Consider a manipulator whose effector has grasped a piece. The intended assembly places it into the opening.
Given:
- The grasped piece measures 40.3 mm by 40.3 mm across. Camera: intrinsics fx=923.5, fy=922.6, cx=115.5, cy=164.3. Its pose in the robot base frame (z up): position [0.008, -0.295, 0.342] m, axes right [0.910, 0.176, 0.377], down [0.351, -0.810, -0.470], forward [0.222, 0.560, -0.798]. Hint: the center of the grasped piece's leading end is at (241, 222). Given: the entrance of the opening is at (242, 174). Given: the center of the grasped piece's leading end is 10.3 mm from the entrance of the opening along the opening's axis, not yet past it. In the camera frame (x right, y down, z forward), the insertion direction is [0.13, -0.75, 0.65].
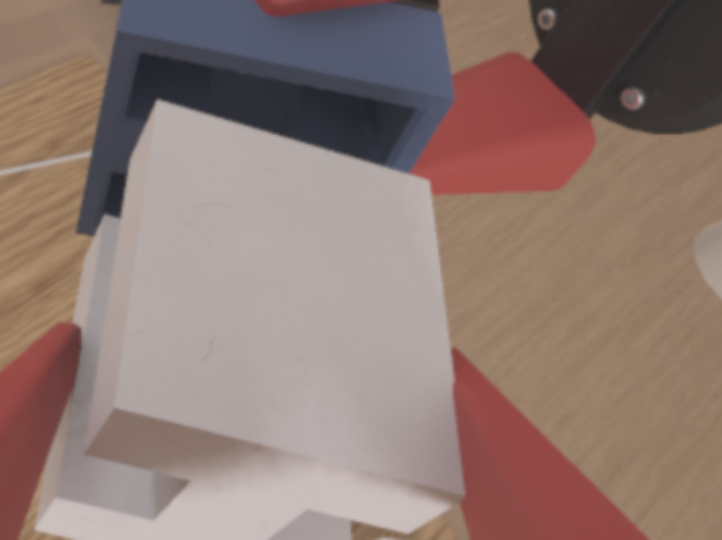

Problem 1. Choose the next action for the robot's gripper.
Twist the piece 7 degrees anticlockwise, as seen from its back end. Then guide it straight in.
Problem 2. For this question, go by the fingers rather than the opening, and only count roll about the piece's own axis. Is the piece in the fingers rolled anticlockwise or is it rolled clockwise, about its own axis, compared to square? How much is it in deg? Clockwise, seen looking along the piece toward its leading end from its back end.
clockwise, 21 degrees
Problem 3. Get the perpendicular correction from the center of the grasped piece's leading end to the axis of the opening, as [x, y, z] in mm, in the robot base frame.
[-0.1, -0.1, -0.4]
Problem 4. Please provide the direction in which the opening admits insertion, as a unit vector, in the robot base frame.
[0.00, 0.99, -0.12]
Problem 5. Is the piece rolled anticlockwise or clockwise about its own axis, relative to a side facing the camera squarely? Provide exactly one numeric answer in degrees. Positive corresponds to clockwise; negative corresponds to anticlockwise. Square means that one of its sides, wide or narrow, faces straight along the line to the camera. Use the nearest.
20
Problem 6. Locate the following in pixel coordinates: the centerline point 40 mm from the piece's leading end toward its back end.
(229, 472)
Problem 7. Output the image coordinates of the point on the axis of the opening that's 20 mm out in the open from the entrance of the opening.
(237, 276)
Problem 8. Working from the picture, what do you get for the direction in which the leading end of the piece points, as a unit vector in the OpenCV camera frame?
[0.13, -0.75, 0.65]
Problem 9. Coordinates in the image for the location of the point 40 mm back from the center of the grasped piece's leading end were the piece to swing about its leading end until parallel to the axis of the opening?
(229, 472)
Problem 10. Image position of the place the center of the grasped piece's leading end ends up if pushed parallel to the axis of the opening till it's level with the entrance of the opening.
(244, 173)
